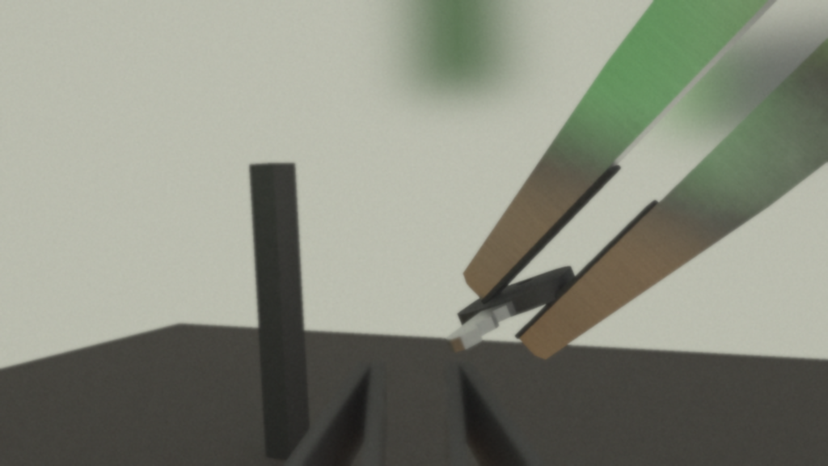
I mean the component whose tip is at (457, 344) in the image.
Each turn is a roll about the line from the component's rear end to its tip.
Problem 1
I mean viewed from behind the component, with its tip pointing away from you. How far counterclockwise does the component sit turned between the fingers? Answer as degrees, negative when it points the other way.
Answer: 24
